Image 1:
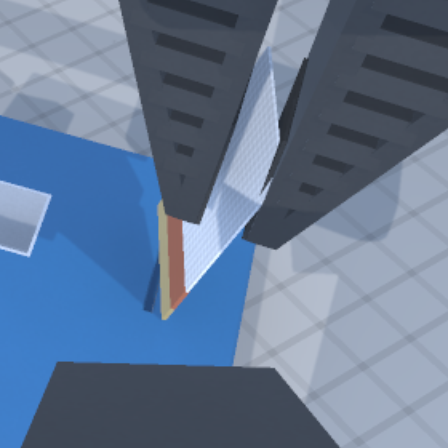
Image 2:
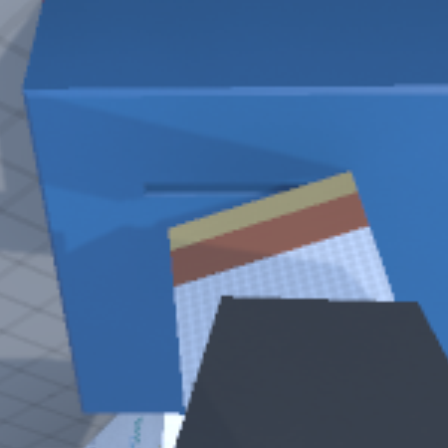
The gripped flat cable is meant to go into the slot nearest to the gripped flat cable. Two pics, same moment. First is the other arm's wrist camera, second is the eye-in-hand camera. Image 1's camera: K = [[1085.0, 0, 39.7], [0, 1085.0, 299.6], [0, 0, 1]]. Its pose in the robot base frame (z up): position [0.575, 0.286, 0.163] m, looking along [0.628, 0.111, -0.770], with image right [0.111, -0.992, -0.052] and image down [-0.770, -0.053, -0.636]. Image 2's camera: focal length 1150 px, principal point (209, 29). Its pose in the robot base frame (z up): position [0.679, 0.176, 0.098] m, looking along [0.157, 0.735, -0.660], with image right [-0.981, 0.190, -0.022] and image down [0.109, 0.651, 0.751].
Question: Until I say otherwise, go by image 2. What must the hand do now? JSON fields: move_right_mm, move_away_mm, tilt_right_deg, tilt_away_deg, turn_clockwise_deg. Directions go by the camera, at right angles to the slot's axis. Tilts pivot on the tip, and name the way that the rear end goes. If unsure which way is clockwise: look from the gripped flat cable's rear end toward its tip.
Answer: {"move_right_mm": -2.0, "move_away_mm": 0.1, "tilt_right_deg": -7, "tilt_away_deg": 11, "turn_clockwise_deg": 16}
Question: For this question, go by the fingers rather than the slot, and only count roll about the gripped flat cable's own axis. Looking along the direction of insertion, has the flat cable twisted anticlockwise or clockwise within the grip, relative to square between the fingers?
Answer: anticlockwise
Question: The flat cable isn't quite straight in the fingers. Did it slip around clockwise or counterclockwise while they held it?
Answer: It slipped around counterclockwise, 18 degrees.
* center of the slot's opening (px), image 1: (161, 259)
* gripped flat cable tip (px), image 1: (161, 261)
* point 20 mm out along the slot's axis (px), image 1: (188, 179)
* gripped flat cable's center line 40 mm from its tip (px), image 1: (266, 121)
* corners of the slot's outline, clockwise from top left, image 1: (169, 211), (177, 213), (152, 311), (143, 309)
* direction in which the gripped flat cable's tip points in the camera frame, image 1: [-0.26, 0.44, 0.86]
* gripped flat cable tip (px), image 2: (260, 202)
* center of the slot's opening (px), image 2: (242, 190)
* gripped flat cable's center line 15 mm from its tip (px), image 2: (278, 289)
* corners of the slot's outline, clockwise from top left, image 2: (145, 186), (340, 185), (340, 193), (146, 194)
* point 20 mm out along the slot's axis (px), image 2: (241, 332)
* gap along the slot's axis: 2 mm
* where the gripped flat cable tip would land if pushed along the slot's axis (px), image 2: (260, 189)
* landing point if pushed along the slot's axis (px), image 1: (159, 268)
